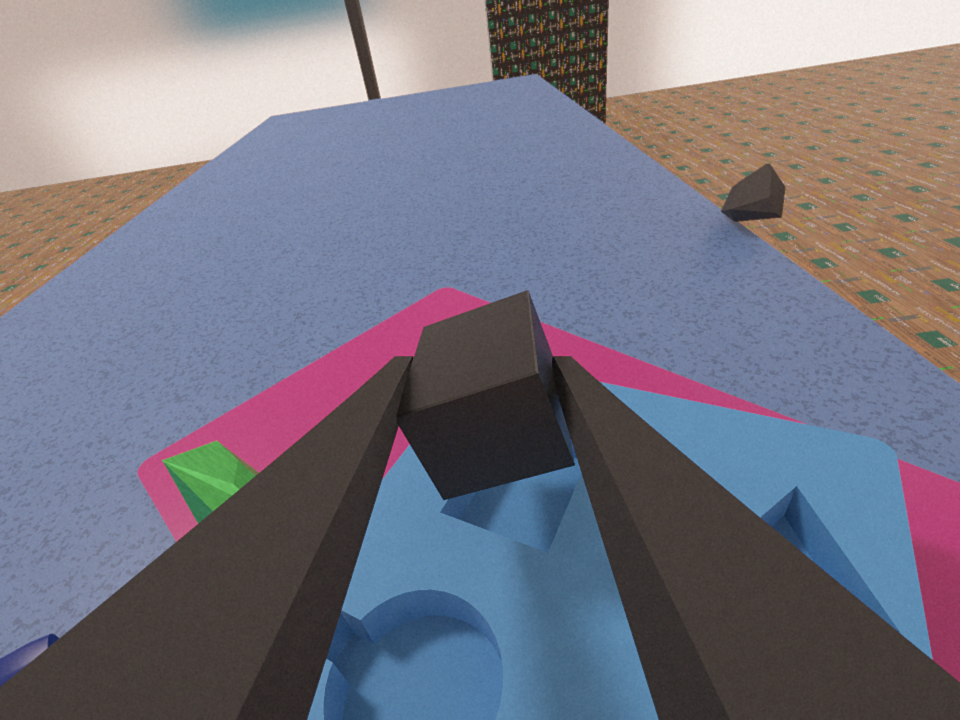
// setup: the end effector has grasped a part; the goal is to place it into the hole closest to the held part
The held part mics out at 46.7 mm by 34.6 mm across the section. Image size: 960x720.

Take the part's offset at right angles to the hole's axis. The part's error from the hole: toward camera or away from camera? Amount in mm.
Toward camera, 5 mm.

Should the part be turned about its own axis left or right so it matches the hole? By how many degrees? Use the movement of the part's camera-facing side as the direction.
left, 27°

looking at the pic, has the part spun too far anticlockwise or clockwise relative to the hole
anticlockwise

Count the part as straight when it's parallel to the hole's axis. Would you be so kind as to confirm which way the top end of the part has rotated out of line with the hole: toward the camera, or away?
Away

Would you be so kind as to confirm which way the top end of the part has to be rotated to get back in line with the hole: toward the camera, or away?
Toward

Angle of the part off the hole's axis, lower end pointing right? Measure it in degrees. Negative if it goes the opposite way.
14

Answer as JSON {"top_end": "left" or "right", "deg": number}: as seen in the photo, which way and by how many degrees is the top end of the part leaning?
{"top_end": "left", "deg": 14}
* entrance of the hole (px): [522, 471]
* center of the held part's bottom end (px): [507, 426]
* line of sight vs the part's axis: 55°
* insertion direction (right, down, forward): [0.12, 0.79, 0.61]
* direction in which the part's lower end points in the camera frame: [0.37, 0.81, 0.46]
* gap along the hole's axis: 27 mm
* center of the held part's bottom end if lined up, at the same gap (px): [516, 413]
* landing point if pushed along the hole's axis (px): [514, 484]
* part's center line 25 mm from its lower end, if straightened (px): [498, 357]
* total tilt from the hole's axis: 17°
